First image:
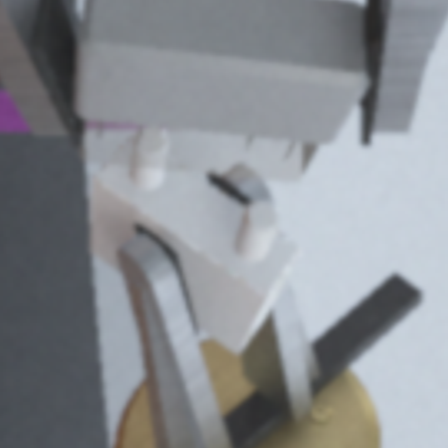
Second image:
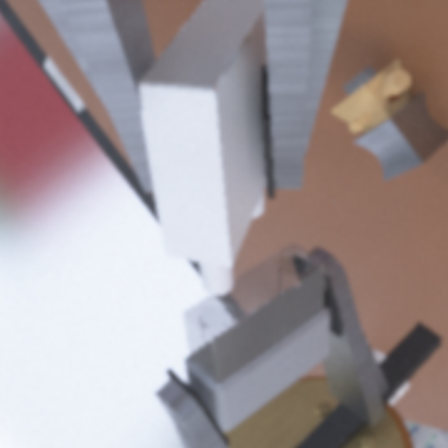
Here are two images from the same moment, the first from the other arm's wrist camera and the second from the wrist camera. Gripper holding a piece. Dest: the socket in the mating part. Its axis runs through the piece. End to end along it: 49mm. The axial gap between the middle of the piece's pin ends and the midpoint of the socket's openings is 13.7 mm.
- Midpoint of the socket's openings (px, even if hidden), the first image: (193, 141)
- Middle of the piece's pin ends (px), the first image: (206, 177)
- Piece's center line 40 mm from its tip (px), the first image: (183, 267)
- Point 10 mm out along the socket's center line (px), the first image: (185, 170)
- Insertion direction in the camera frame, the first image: [0.24, -0.38, -0.89]
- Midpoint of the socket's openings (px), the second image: (255, 287)
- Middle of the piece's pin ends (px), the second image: (235, 246)
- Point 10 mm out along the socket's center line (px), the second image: (253, 253)
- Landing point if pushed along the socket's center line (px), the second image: (239, 294)
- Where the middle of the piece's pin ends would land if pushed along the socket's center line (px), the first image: (220, 138)

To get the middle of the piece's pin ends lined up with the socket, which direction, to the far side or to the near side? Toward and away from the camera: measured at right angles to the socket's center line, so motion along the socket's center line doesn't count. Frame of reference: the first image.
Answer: Near side

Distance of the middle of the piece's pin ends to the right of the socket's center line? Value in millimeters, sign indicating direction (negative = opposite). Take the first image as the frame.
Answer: 3.6

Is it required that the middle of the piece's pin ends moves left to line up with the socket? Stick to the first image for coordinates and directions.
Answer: Yes

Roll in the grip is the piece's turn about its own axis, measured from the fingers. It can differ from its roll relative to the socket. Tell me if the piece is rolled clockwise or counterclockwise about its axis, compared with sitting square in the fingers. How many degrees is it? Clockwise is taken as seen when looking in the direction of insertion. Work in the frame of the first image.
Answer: Clockwise, 14.5 degrees

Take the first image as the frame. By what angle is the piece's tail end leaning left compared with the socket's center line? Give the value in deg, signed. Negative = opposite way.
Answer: -1.9

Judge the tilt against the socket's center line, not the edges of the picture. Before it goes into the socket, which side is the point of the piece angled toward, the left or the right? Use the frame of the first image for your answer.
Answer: It's angled toward the left.

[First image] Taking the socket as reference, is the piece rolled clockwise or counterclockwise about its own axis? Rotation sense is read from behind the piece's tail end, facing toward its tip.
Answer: Counterclockwise

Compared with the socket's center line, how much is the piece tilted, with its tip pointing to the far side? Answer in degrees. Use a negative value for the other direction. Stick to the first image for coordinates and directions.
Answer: 1.1
